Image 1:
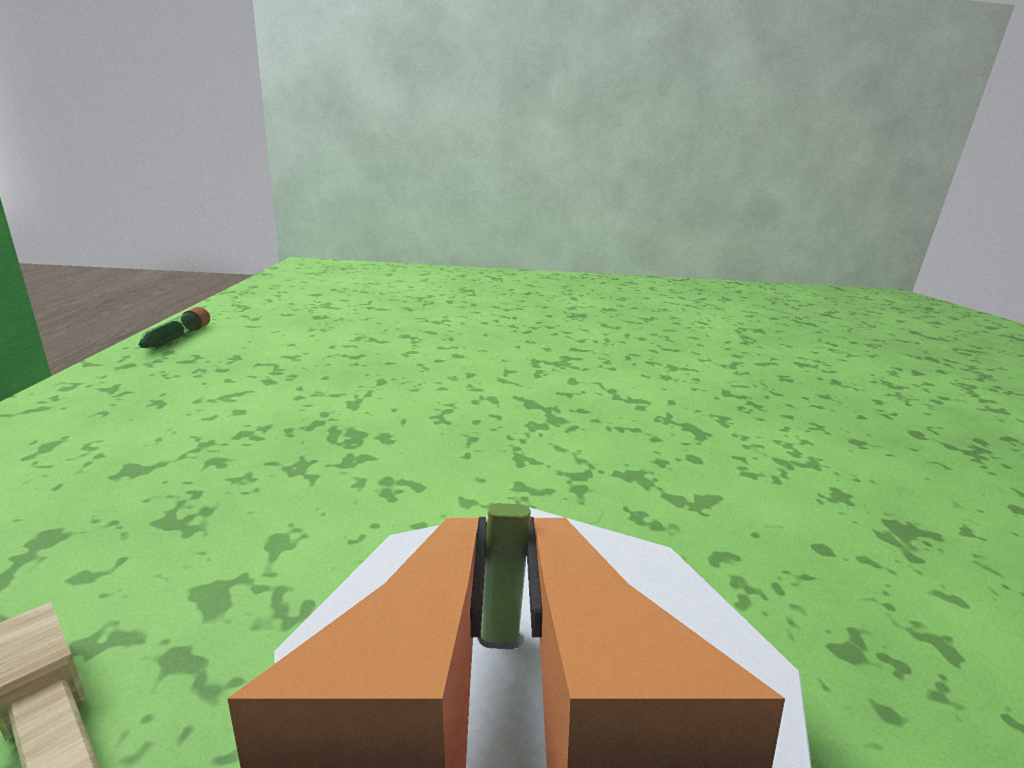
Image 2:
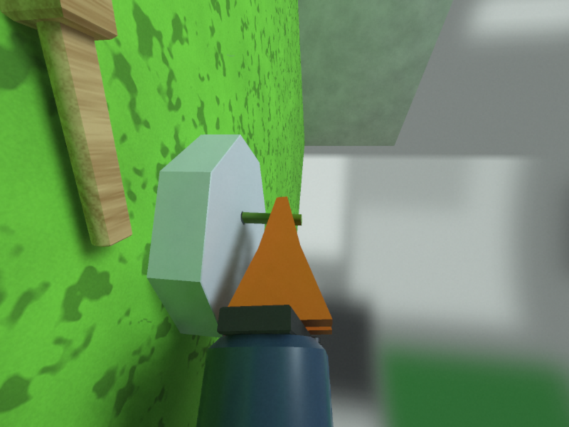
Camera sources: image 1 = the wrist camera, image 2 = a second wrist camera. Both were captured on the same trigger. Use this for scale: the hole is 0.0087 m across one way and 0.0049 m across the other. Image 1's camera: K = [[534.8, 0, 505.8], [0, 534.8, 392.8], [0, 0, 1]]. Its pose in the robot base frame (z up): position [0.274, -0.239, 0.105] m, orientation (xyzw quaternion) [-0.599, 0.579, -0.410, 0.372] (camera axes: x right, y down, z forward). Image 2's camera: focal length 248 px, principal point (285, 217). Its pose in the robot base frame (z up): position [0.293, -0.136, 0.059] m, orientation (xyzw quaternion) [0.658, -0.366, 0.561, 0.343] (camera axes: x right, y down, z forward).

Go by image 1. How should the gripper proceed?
It's lined up and straight, so slide it straight in.
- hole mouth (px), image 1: (500, 637)
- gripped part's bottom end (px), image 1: (499, 635)
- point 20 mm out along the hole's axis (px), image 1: (506, 556)
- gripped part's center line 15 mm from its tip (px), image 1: (504, 575)
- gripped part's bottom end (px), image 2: (243, 217)
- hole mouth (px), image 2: (243, 218)
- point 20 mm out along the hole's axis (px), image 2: (281, 220)
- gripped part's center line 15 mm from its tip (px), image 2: (272, 218)
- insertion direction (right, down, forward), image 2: [-0.99, -0.04, 0.13]
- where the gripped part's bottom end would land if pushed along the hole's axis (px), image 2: (243, 217)
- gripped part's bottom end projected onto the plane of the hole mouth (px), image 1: (499, 635)
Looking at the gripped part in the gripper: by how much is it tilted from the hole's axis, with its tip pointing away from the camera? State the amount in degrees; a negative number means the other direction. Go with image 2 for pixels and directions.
0.0
